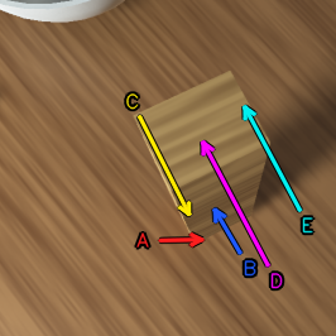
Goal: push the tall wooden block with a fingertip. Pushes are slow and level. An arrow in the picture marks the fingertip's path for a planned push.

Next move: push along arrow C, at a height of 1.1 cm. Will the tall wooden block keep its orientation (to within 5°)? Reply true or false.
false
